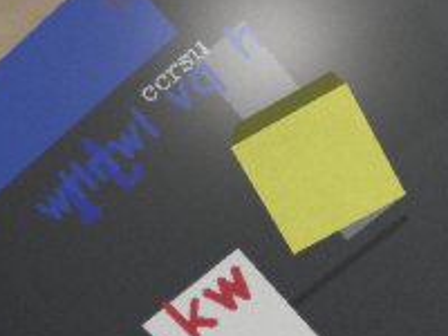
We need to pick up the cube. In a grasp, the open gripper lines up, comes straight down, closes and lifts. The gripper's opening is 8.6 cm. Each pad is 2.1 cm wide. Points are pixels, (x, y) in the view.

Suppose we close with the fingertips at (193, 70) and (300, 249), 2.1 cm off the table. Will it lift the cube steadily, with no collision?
Yes
